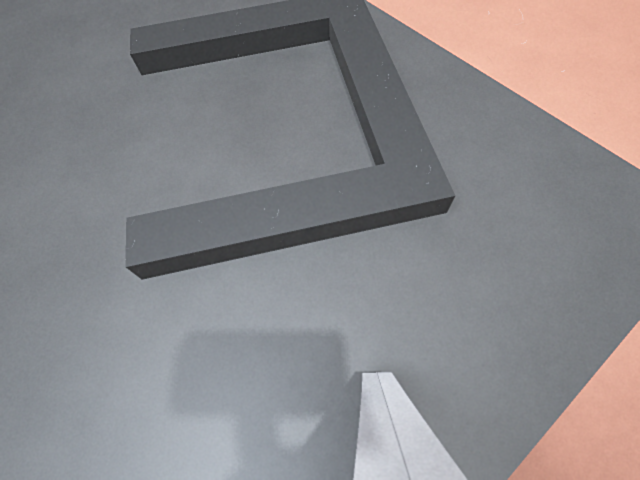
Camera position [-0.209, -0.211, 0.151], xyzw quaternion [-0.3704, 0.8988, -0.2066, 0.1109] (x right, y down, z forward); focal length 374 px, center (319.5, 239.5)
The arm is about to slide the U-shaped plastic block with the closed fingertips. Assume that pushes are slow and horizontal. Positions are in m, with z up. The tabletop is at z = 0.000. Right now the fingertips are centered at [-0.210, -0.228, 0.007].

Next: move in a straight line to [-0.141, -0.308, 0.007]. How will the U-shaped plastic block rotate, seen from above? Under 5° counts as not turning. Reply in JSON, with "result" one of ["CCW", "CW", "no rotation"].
{"result": "CCW"}
